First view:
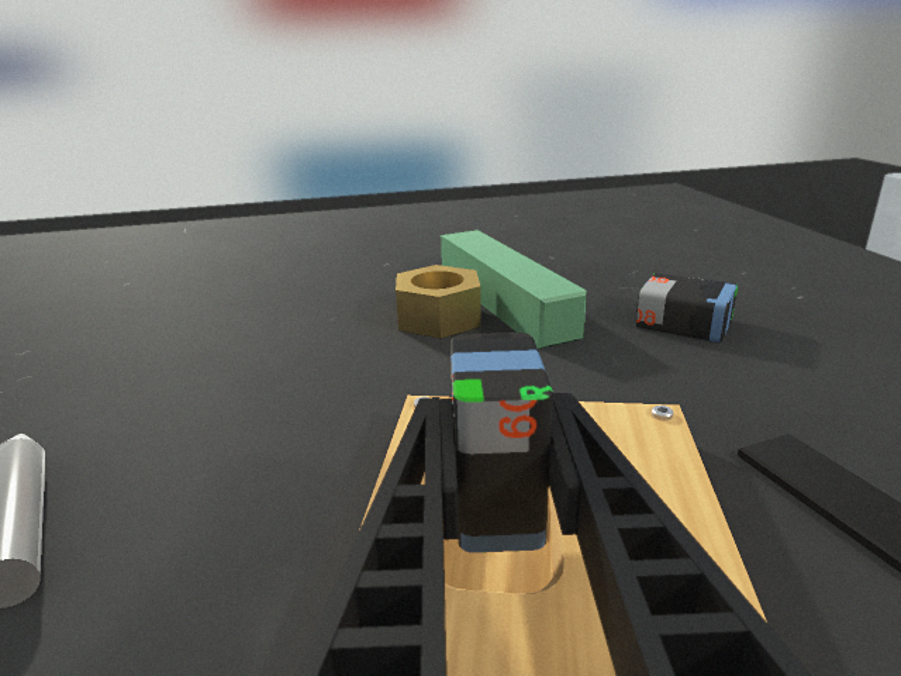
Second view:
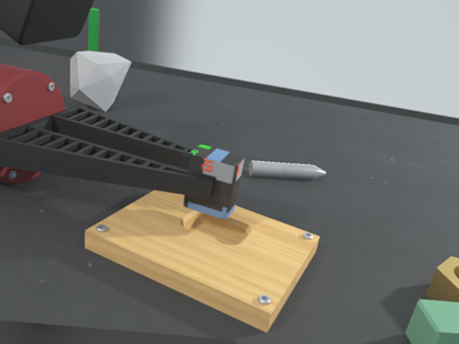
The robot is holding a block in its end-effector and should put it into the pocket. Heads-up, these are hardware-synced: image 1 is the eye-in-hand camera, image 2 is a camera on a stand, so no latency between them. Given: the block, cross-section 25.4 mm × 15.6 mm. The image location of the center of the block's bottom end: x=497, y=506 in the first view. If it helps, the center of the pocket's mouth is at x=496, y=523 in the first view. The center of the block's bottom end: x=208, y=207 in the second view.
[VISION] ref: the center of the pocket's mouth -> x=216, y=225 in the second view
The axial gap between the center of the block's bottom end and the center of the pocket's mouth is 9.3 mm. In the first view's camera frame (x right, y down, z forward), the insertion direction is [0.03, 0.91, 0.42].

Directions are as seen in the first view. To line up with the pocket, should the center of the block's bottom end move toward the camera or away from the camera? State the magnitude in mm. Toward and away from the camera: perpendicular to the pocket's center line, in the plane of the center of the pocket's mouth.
5.7 mm away
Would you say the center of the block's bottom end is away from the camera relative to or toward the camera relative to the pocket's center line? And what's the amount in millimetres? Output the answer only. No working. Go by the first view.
5.7 mm toward
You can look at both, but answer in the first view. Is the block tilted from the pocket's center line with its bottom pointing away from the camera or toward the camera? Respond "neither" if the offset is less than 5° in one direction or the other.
neither
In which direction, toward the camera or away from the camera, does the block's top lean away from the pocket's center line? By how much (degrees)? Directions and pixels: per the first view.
1° away
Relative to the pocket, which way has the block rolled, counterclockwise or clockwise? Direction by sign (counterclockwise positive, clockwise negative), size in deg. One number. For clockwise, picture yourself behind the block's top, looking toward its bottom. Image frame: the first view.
8
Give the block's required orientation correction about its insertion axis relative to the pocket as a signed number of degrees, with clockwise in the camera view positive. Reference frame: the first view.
8°
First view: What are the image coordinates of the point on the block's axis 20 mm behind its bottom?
x=497, y=416
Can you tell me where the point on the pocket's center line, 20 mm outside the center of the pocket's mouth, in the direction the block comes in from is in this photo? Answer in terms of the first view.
x=497, y=442
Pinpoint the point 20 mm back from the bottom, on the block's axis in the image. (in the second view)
x=214, y=173
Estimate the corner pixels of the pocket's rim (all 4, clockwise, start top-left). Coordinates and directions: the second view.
x=179, y=223, x=200, y=208, x=251, y=227, x=233, y=245
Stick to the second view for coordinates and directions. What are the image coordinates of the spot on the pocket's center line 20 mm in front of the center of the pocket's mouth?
x=221, y=192
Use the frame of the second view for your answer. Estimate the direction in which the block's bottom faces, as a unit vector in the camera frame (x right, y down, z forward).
[-0.16, 0.90, 0.40]
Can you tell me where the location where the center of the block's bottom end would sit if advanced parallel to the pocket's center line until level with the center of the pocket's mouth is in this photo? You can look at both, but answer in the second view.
x=206, y=222
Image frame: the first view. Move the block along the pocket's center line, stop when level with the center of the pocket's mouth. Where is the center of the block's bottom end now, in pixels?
x=496, y=543
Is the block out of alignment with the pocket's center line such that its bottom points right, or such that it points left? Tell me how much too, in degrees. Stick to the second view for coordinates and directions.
1° left
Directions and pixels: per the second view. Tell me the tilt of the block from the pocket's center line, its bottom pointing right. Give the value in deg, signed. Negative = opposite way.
-1
